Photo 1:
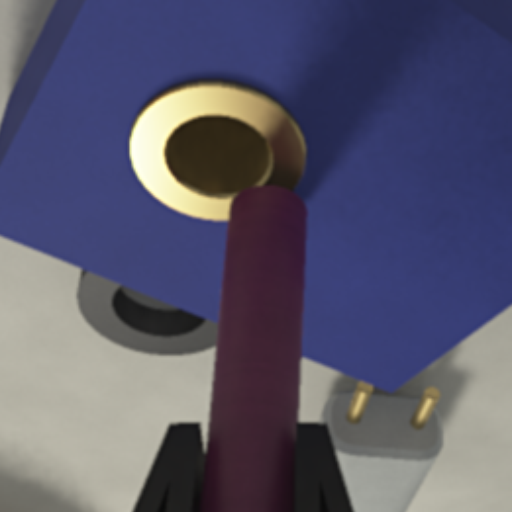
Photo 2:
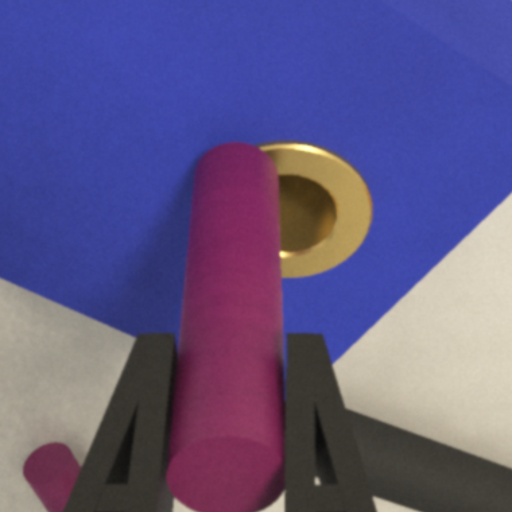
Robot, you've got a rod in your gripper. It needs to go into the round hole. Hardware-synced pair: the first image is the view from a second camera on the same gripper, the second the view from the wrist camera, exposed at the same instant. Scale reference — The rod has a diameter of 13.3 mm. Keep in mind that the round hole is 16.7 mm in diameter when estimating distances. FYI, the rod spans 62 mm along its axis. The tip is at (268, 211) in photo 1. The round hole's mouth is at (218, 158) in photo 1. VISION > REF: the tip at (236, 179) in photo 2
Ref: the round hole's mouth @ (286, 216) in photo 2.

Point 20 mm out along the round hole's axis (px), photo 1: (210, 249)
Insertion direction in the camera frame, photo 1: [0.00, -0.82, 0.57]
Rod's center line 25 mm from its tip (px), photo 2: (233, 274)
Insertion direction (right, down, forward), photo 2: [0.00, -0.68, 0.73]
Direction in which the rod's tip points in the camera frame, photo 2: [-0.03, -0.61, 0.79]
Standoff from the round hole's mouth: 2 mm
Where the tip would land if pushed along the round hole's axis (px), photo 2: (237, 170)
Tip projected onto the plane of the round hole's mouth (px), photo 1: (268, 202)

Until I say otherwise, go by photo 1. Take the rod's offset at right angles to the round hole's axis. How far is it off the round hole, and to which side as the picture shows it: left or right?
9 mm to the right

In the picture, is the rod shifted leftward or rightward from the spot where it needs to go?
It's shifted rightward.

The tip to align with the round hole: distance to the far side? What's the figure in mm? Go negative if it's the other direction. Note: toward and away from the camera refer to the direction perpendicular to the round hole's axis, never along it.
-9

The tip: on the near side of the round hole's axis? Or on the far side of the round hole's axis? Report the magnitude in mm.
9 mm to the far side

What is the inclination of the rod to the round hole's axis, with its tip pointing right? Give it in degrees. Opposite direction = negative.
1

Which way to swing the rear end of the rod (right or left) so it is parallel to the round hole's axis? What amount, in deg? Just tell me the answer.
1° right

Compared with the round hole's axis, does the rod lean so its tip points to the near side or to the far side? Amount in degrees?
6° to the near side

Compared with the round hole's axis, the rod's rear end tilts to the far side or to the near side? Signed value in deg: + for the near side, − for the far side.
-6
